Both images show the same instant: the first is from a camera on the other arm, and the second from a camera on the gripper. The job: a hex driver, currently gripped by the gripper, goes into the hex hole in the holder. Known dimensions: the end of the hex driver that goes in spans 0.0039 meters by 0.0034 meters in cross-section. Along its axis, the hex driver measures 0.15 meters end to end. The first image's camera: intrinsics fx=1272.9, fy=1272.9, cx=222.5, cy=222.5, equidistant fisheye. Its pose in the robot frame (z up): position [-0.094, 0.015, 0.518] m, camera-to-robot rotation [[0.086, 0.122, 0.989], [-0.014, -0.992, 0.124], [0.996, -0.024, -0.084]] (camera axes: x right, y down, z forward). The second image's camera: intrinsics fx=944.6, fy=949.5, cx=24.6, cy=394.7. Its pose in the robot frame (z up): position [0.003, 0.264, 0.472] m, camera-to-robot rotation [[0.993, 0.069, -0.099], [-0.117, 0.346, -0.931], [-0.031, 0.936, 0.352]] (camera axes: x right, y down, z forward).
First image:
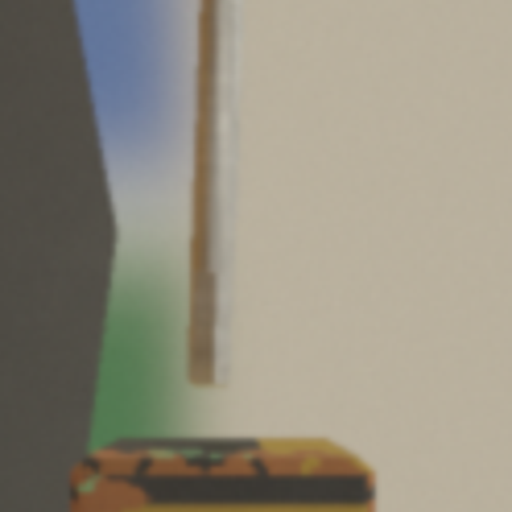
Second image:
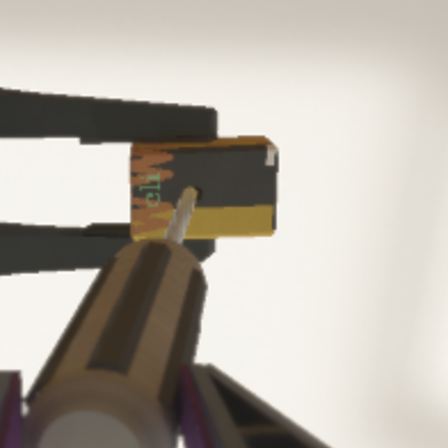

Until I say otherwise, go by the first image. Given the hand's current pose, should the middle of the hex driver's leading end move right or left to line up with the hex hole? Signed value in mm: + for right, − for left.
1.1

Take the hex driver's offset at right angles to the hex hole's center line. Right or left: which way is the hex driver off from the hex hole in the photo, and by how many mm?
Left, 1.1 mm

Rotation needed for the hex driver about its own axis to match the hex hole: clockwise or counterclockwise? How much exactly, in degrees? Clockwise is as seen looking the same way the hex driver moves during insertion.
Hard to tell from this view: probably between 15° clockwise and 21° counterclockwise. A closer look or another angle would help.

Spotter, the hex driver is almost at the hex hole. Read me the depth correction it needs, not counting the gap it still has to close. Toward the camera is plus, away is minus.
-1.5 mm

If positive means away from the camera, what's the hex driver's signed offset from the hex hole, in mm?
-1.5 mm

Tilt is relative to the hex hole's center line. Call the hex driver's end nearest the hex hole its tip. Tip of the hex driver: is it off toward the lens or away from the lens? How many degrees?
Away from the lens, 7°

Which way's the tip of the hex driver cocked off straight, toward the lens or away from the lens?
Away
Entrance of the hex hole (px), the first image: [221, 447]
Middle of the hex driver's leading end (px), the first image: [208, 384]
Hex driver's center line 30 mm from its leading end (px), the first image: [220, 44]
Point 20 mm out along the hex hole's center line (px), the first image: [221, 225]
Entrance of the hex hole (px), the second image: [194, 194]
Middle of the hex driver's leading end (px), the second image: [190, 193]
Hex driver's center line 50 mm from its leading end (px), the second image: [171, 242]
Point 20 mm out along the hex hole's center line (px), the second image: [199, 207]
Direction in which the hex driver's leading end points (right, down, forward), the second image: [0.23, -0.39, 0.89]
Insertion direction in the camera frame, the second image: [0.12, -0.36, 0.93]
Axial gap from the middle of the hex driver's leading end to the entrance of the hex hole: 5.7 mm
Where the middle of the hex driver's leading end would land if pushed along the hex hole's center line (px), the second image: [189, 190]
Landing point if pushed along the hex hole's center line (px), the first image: [208, 448]

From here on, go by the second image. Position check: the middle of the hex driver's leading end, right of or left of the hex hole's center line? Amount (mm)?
Left, 1.5 mm

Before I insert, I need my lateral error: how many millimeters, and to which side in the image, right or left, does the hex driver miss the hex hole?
1.5 mm, left

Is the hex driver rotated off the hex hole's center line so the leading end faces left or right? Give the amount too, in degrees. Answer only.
Right, 7°
